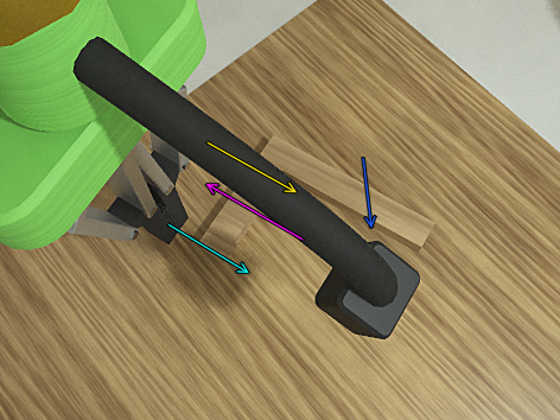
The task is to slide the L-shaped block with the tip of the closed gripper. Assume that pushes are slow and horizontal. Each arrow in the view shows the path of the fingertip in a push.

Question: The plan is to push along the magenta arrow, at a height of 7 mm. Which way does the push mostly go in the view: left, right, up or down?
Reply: left

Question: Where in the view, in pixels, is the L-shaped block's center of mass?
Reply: [307, 198]

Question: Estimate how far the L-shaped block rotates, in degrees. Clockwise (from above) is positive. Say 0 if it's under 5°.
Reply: 14
